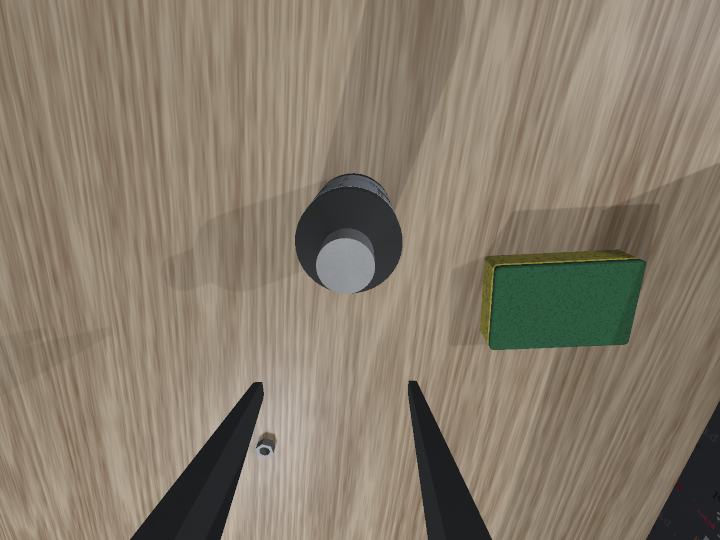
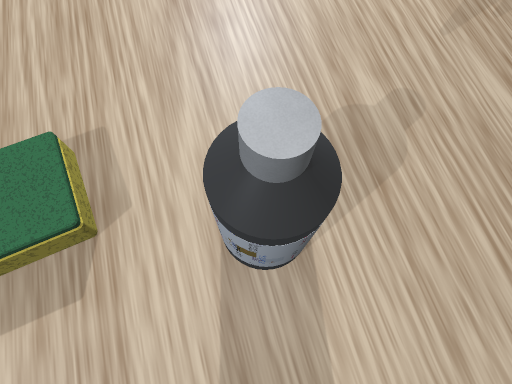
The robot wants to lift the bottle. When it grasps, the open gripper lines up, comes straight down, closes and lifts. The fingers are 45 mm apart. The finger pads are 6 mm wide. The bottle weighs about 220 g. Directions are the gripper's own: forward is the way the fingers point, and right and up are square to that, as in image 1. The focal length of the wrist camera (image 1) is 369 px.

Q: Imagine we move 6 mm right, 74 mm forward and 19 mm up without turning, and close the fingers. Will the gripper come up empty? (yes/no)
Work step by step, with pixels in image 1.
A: Open fingertips: (310, 255) and (404, 253)
Their height above the table: 125 mm
Way in: clear.
The fingers overlap it by 4 mm from their tips.
Width at the pads: 27 mm
Once gripped, the pads press on it about 5° from head-on.
Weight: about 220 g
Center of mass: (350, 228), 5 mm horizontally from the middle of where it's gripped
The pads can hold that.
Answer: no
